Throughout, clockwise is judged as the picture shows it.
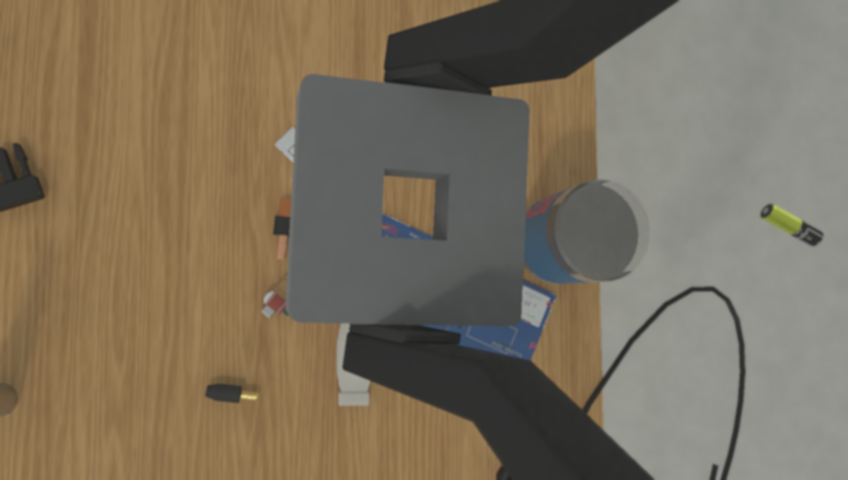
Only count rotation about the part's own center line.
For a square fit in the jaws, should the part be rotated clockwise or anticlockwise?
Clockwise
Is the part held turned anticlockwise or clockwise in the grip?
Anticlockwise
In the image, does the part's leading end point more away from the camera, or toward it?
Away
